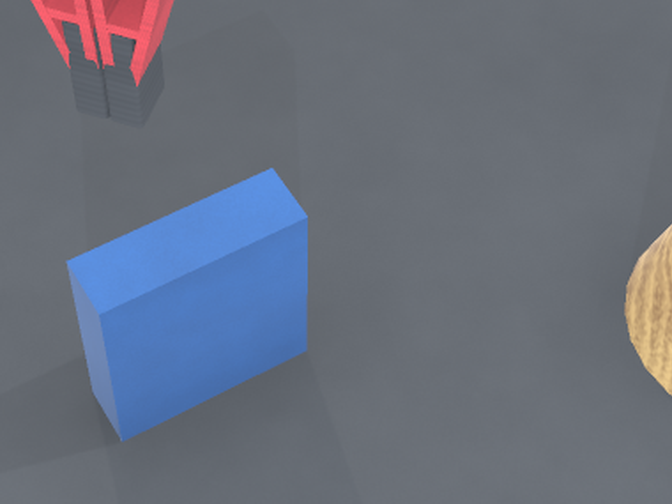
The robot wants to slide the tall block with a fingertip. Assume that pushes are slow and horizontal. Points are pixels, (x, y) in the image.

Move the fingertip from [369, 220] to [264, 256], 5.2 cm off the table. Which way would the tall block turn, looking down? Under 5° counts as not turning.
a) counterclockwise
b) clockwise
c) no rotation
c
